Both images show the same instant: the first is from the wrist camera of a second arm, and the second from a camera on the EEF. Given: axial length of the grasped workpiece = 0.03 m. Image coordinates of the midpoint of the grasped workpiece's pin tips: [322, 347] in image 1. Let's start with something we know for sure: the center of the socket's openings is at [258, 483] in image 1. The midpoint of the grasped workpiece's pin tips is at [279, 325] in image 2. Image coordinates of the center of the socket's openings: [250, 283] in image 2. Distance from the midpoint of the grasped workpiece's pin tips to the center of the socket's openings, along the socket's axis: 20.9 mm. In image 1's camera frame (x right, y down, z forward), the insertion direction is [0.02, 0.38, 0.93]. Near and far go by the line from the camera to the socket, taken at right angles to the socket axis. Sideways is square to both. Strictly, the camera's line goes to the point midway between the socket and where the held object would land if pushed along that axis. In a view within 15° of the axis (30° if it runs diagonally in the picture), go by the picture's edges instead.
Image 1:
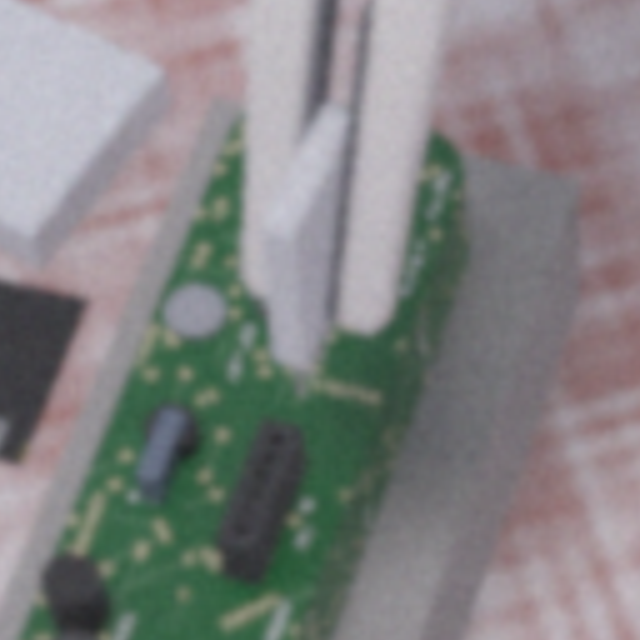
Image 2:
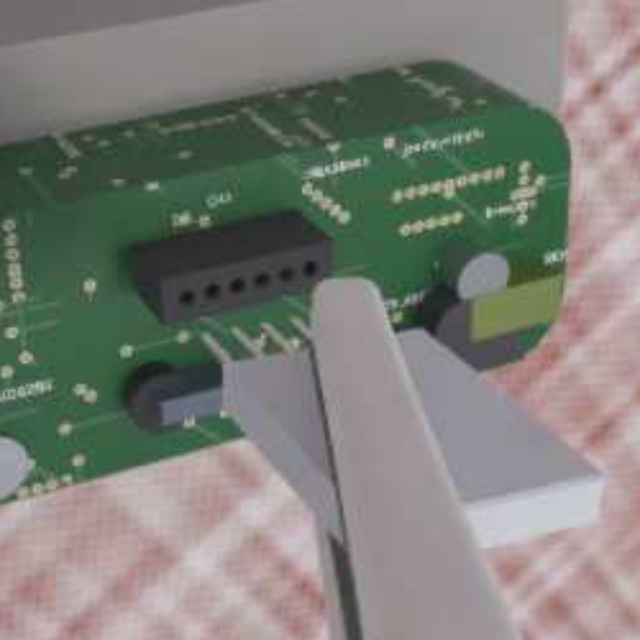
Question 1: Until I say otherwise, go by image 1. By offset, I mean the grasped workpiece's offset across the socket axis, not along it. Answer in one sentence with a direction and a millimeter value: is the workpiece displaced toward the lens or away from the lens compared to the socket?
It is displaced 2.3 mm away from the lens.
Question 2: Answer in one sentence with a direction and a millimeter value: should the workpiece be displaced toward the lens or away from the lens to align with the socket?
It should be displaced 2.3 mm toward the lens.
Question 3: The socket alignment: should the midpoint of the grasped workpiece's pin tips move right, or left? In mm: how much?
9.6 mm left
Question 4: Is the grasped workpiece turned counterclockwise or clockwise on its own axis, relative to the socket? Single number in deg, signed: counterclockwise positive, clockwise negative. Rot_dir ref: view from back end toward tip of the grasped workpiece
-5
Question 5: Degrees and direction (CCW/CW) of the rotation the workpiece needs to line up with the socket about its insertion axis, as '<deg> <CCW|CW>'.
5 CCW
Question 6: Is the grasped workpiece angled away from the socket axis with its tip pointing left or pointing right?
left
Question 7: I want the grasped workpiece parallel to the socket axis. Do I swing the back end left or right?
left
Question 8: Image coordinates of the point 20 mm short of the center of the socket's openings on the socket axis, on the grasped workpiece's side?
[239, 382]
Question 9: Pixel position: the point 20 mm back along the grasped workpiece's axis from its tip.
[313, 232]
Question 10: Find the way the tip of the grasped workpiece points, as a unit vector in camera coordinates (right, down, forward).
[-0.02, 0.37, 0.93]
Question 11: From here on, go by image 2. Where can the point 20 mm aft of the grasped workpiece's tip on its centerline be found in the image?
[406, 445]
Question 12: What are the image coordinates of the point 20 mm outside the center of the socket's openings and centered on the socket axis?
[347, 383]
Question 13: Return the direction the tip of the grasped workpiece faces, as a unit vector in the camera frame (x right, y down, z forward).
[-0.36, -0.34, 0.87]
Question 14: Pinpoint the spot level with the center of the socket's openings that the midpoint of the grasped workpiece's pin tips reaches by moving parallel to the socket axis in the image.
[183, 224]
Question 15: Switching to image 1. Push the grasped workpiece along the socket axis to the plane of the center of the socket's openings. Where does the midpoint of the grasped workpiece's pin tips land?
[336, 454]
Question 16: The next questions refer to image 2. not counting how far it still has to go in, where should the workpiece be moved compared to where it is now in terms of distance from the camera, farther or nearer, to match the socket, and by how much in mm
farther, 9.8 mm
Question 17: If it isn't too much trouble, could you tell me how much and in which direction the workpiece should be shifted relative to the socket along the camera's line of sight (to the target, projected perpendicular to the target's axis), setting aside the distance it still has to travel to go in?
9.8 mm away from the camera
